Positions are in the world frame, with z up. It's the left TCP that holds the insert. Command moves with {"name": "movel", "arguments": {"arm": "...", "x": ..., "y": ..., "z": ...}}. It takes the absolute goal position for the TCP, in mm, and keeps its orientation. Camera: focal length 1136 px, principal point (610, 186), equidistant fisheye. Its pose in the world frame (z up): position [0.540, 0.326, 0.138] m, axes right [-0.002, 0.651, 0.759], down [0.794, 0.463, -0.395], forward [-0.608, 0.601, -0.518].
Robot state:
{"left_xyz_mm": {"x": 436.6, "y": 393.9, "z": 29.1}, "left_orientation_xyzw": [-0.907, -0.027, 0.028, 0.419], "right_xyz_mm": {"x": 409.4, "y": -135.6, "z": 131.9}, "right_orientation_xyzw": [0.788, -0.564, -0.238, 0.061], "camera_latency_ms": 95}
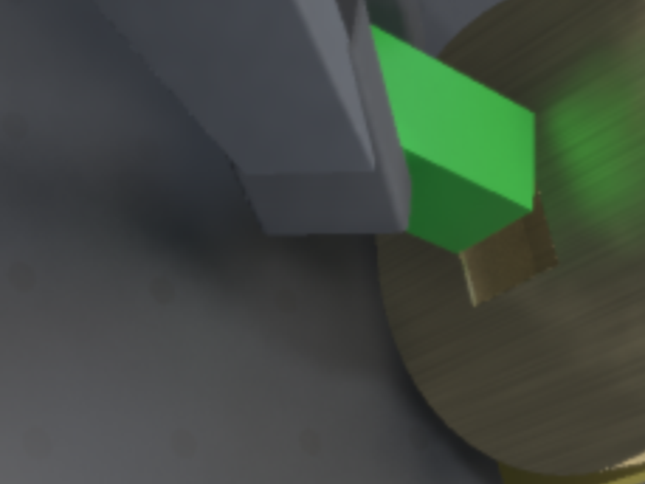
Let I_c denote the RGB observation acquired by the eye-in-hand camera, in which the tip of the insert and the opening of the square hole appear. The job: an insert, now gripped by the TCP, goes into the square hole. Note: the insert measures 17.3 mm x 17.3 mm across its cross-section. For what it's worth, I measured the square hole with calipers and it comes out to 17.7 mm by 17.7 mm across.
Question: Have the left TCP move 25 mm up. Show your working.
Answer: Now at {"x": 436.6, "y": 393.9, "z": 29.1}
Move by {"x": 0.0, "y": 0.0, "z": 25.0}
x: 436.6 + 0.0 = 436.6
y: 393.9 + 0.0 = 393.9
z: 29.1 + 25.0 = 54.1
So: {"name": "movel", "arguments": {"arm": "left", "x": 436.6, "y": 393.9, "z": 54.1}}
